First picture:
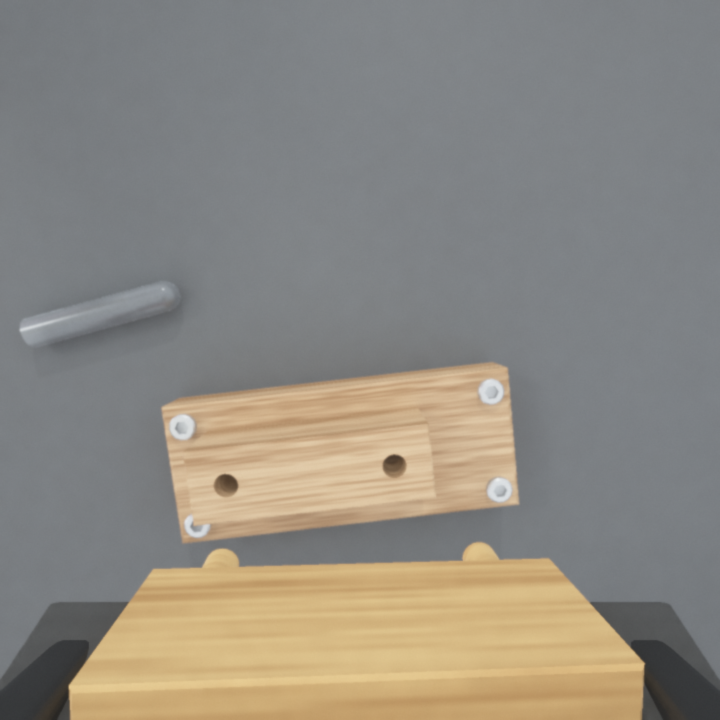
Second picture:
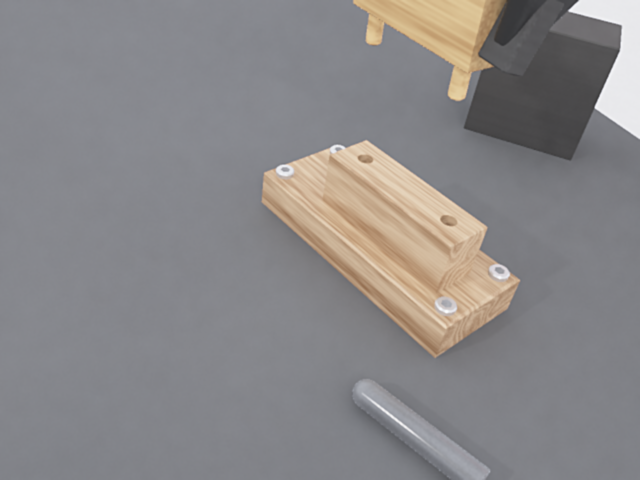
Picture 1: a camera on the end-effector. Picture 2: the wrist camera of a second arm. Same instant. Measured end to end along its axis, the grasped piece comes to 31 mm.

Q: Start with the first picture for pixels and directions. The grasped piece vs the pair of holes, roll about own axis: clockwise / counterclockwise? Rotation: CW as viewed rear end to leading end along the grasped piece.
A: Clockwise
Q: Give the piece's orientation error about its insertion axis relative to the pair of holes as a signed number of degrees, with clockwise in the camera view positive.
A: 6°
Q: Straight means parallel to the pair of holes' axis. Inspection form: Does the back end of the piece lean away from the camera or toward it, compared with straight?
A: The back end leans 2° toward the camera.
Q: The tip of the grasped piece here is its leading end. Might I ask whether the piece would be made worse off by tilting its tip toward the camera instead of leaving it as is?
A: No
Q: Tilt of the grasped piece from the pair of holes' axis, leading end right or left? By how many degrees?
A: 2 degrees left
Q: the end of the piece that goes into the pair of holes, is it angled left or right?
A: left
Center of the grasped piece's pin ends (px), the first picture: (352, 559)
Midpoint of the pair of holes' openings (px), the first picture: (310, 475)
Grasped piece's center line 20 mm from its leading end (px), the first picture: (359, 645)
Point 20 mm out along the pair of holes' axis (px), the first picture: (301, 511)
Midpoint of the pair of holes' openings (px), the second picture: (405, 188)
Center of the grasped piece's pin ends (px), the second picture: (412, 68)
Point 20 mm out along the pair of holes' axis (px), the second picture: (418, 135)
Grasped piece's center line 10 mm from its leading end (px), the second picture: (418, 36)
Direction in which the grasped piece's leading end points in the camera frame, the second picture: [-0.08, 0.76, 0.65]
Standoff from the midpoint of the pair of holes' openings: 38 mm
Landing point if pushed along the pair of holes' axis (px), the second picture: (387, 172)
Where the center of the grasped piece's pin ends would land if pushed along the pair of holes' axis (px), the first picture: (351, 475)
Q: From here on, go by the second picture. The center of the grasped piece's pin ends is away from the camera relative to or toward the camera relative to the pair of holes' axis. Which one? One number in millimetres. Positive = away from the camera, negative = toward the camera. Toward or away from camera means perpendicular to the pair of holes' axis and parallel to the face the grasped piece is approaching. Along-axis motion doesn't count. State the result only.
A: 6
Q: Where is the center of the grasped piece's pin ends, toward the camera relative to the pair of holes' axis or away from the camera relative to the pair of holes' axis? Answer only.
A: Away
